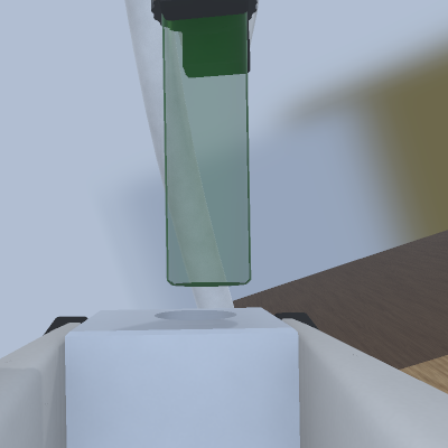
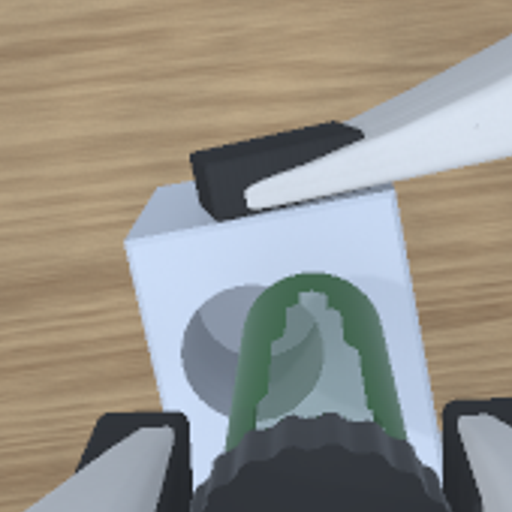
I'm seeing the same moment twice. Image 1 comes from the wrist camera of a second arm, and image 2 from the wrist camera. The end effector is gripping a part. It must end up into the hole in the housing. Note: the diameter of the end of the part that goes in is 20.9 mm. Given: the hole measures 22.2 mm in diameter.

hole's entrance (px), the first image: (195, 314)
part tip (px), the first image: (208, 284)
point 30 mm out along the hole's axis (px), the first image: (193, 203)
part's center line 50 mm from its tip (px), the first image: (205, 82)
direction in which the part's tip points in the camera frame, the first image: [0.02, 1.00, 0.00]
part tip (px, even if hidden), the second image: (312, 339)
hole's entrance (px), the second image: (252, 353)
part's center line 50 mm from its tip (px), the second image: (317, 468)
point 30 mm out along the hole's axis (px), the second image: (244, 421)
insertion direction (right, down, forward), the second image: [-0.02, -0.24, 0.97]
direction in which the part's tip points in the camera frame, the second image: [-0.02, -0.24, 0.97]
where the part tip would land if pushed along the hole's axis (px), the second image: (312, 322)
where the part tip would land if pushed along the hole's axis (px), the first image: (209, 319)
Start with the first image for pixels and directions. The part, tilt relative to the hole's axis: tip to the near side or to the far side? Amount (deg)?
0 degrees
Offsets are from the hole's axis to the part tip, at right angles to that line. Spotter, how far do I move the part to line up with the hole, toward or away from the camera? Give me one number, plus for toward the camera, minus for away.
-9.9 mm
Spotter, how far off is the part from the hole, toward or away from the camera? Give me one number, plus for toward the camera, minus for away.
+9.9 mm
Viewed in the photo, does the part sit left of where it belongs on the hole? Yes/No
No
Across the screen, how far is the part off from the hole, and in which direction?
3.6 mm to the right
